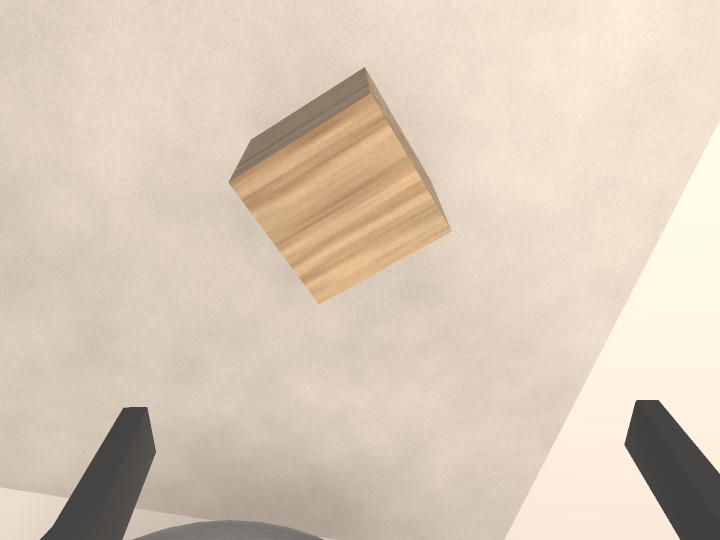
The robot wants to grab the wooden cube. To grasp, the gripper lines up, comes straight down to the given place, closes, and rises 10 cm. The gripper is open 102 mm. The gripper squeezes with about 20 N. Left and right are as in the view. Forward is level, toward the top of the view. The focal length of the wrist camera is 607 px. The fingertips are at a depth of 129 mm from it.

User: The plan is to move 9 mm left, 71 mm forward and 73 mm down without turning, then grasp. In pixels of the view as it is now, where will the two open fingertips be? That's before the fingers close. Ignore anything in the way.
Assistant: (153, 34) and (535, 35)

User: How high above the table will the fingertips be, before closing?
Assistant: 6 mm

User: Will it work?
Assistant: No

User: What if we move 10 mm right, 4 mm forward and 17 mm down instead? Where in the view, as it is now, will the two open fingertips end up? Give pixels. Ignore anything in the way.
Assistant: (212, 366) and (643, 361)
